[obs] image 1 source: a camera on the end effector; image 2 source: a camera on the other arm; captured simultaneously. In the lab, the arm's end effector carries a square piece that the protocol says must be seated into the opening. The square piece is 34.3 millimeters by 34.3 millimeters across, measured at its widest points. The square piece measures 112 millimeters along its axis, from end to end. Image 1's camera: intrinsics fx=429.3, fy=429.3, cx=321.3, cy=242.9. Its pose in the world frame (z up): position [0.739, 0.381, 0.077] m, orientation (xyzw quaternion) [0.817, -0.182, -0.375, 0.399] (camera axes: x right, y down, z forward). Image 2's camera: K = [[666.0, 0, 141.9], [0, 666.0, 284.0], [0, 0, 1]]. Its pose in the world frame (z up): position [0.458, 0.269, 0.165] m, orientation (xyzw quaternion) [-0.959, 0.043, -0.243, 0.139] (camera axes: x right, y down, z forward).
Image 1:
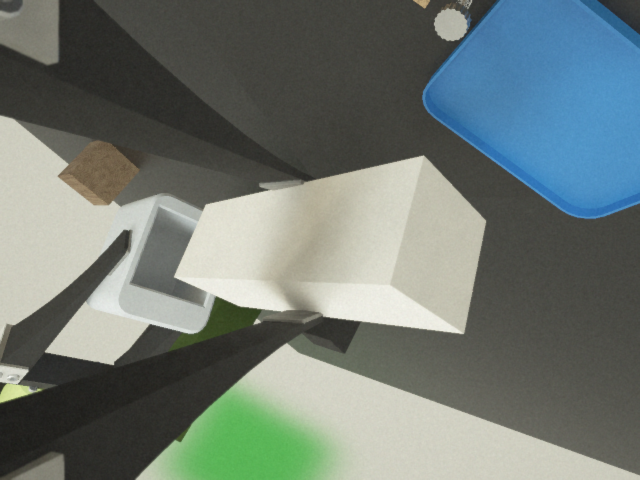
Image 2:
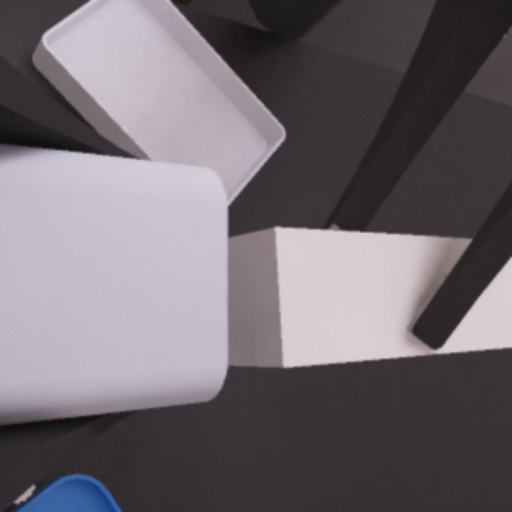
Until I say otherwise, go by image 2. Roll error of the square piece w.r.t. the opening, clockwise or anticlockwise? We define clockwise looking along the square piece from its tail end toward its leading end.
clockwise

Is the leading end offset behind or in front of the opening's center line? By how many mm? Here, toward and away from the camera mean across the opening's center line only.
behind, 1.8 mm

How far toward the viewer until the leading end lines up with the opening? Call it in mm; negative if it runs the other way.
+1.8
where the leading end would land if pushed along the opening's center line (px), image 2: [138, 302]
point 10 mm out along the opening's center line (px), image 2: [176, 283]

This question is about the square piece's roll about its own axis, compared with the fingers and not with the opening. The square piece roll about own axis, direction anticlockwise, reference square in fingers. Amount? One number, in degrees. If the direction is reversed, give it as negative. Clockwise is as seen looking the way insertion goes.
-26.2
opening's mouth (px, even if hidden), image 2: [142, 283]
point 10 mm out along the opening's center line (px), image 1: [192, 257]
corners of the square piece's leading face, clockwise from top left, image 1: [205, 204], [264, 239], [239, 306], [174, 276]
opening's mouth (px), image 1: [183, 257]
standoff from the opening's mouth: 29.9 mm
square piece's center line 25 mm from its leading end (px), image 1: [254, 255]
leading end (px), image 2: [234, 301]
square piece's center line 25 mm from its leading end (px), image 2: [302, 299]
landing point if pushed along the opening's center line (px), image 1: [192, 257]
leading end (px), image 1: [223, 256]
